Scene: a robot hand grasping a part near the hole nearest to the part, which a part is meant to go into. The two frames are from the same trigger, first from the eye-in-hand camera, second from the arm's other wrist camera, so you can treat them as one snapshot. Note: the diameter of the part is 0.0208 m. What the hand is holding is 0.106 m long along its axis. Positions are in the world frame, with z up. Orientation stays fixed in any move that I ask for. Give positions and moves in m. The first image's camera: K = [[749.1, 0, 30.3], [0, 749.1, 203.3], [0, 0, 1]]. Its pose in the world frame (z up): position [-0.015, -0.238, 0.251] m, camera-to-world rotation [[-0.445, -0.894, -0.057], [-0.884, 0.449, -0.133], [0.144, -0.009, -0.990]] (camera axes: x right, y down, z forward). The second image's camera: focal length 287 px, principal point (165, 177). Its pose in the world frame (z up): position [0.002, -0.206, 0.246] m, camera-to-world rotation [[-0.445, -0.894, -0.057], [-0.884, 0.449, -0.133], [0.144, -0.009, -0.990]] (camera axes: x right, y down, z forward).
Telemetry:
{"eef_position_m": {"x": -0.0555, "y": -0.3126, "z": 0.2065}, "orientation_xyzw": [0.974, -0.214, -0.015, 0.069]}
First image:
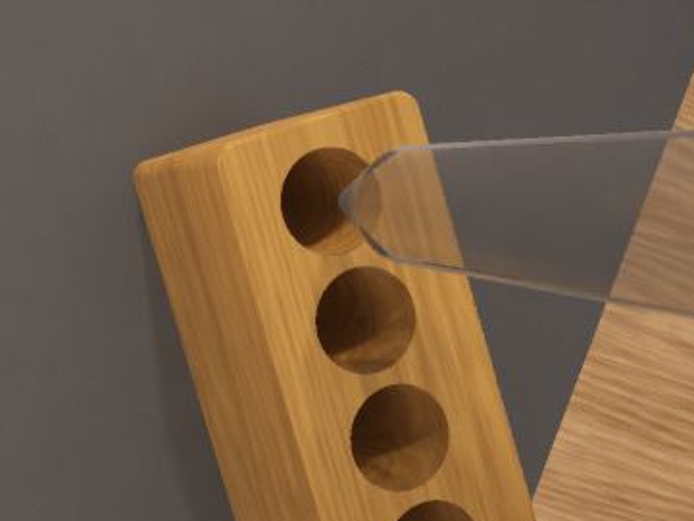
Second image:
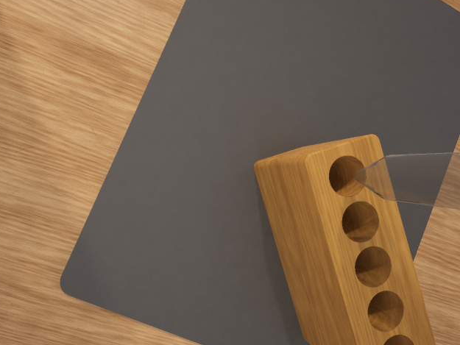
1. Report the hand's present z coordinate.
0.2065 m
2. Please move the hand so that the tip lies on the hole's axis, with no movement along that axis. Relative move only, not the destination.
{"x": -0.0003, "y": -0.0008, "z": 0.0000}
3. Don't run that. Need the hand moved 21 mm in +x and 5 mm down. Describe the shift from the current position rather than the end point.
{"x": 0.0210, "y": 0.0000, "z": -0.0050}
